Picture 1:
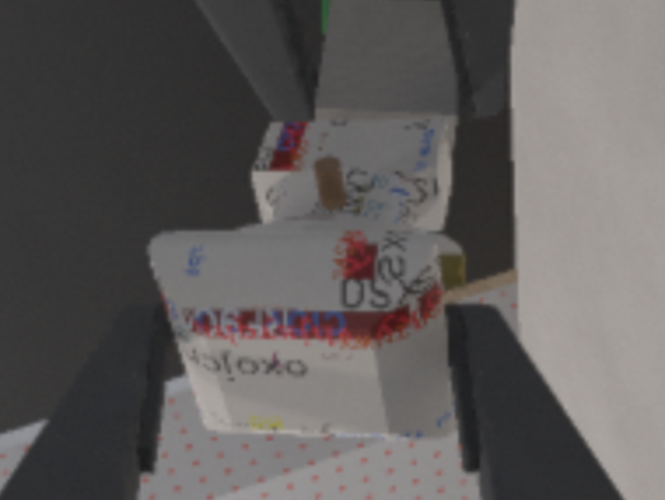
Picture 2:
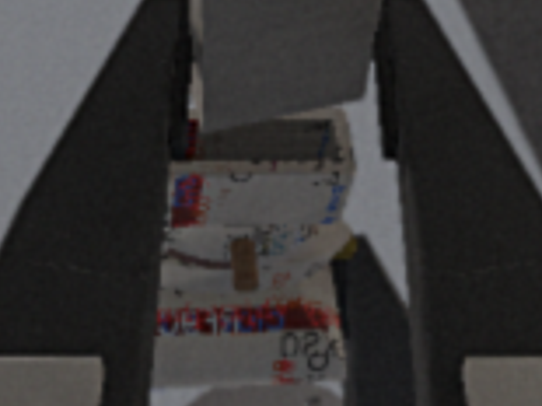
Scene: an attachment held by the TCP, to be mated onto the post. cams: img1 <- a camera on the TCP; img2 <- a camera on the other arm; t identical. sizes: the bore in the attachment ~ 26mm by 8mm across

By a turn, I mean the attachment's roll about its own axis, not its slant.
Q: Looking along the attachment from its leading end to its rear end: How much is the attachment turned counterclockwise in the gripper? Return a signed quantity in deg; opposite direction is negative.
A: -9
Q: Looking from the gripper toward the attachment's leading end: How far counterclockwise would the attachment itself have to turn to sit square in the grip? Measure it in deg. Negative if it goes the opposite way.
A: -9
